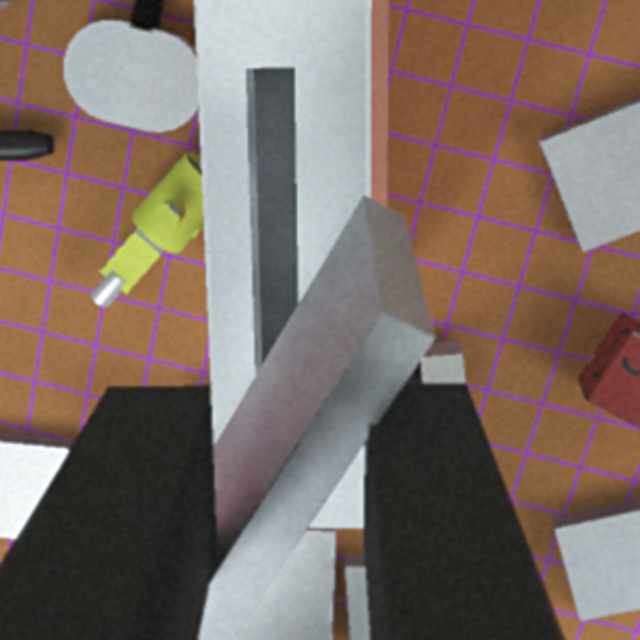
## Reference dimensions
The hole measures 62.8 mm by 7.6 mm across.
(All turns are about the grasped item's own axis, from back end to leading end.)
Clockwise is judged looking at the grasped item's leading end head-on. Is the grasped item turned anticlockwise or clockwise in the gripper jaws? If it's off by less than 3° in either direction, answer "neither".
Anticlockwise
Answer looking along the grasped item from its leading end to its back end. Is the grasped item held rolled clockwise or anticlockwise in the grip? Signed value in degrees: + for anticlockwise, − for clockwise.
29
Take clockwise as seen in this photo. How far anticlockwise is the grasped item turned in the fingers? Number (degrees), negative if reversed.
-29
